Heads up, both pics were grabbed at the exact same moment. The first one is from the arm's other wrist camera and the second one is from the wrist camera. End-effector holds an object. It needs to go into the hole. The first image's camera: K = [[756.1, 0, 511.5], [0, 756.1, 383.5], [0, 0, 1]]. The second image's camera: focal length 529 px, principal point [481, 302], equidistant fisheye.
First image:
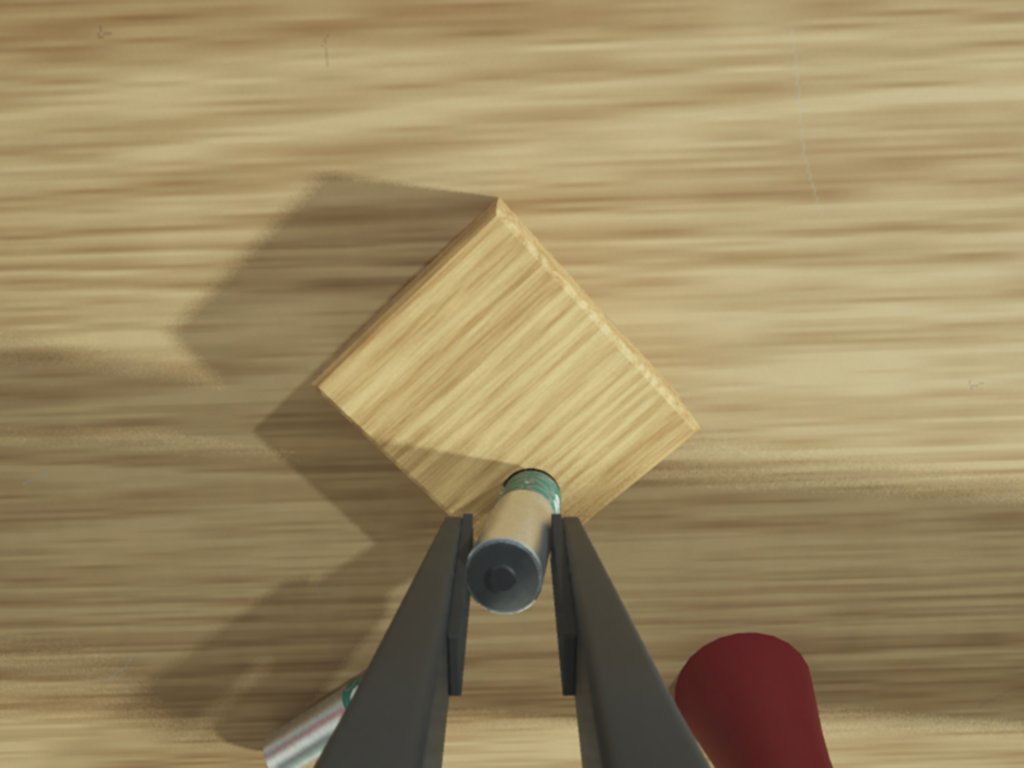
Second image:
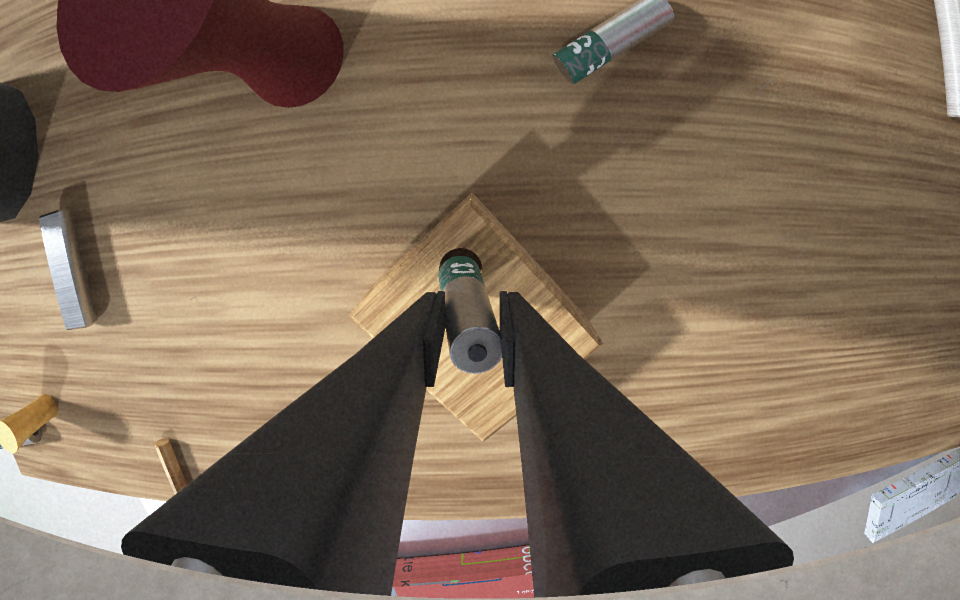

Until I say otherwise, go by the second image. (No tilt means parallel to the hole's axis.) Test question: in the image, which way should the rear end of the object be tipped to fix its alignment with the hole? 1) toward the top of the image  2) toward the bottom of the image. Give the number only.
1
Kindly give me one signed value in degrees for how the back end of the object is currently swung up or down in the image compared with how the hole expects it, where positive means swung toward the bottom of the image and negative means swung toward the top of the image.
+10°
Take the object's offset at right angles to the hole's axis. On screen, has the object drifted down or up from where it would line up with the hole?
Down
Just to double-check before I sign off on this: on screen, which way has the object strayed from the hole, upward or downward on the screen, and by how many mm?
Downward, 1.0 mm
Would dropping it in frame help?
No
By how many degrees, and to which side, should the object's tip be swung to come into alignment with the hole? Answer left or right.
7 degrees, right
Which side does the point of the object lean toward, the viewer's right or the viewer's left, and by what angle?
The viewer's left, 7°
